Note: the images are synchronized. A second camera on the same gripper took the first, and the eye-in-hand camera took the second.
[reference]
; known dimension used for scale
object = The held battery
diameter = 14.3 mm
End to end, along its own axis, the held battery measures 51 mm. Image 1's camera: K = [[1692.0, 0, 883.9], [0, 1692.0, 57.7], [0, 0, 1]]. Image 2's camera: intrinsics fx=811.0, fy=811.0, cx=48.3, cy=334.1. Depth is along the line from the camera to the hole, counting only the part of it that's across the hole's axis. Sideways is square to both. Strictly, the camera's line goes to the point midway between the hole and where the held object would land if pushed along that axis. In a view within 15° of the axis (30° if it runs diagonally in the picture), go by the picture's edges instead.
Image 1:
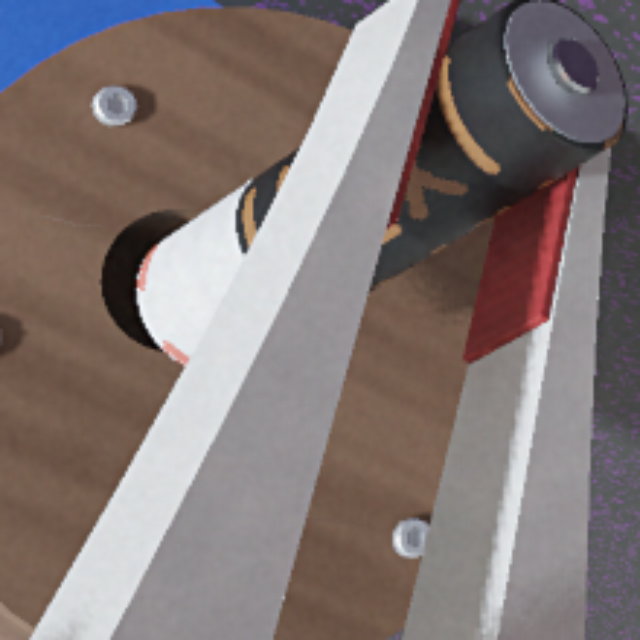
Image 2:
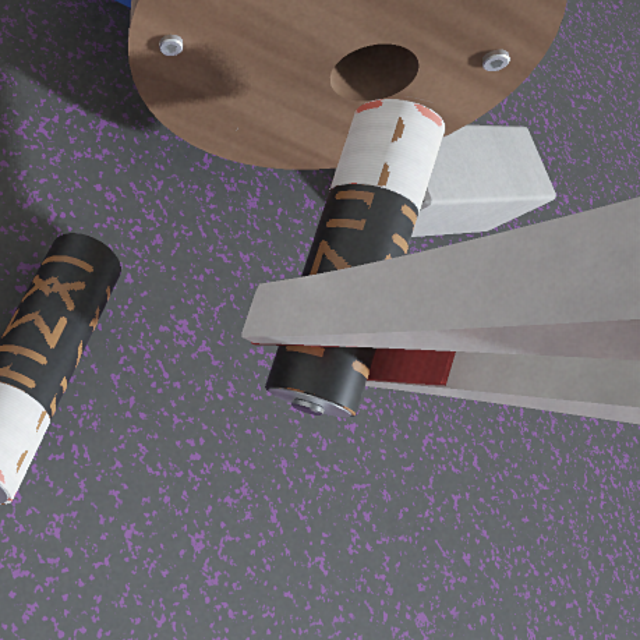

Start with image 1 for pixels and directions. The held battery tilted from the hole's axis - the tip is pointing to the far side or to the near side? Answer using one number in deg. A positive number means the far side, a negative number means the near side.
-20
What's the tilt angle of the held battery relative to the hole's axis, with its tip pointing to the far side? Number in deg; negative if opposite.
-20
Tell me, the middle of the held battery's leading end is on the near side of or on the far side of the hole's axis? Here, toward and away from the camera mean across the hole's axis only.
Near side
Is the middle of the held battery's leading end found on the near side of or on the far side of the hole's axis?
Near side
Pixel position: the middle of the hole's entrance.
(177, 280)
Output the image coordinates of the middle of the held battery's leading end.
(205, 304)
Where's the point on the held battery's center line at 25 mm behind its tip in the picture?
(372, 196)
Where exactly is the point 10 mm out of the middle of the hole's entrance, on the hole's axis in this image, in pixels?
(211, 264)
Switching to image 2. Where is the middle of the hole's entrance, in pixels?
(373, 73)
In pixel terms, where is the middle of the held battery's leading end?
(399, 120)
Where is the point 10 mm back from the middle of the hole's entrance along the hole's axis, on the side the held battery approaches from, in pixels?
(377, 119)
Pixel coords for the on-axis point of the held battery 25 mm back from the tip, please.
(355, 258)
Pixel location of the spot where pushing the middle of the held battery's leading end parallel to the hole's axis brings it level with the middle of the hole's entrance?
(393, 56)
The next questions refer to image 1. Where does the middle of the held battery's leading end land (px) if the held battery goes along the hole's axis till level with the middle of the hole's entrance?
(157, 323)
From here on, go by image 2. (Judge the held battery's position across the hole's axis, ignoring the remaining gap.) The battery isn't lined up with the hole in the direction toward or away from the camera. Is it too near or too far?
Too near
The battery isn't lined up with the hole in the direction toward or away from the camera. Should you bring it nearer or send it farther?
Farther
